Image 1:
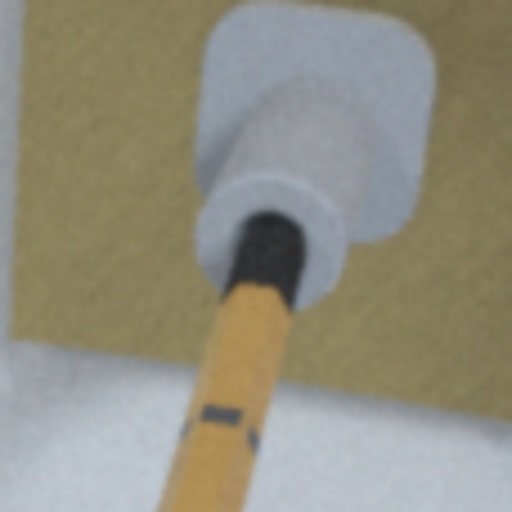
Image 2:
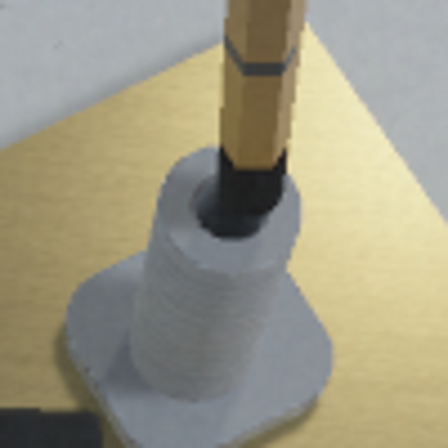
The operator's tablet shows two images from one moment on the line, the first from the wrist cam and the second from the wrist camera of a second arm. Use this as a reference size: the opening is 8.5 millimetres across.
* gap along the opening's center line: 4.6 mm
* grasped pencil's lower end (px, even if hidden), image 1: (273, 249)
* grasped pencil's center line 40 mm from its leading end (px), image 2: (262, 42)

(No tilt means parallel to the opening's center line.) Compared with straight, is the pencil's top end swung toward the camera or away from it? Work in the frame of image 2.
The top end is swung toward the camera.

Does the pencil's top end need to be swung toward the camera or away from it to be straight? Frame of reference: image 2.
The top end needs to be swung away from the camera.
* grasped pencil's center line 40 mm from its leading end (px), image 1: (220, 438)
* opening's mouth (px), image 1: (269, 246)

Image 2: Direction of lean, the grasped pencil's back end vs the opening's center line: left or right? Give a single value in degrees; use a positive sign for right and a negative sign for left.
-4

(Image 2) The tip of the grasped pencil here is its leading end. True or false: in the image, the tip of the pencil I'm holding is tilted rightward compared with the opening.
True
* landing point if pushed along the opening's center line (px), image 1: (278, 235)
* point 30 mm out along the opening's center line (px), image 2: (265, 84)
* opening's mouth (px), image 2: (230, 207)
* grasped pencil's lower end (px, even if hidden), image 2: (249, 190)
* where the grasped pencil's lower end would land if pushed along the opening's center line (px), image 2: (244, 207)

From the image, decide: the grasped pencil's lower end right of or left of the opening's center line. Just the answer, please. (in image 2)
right
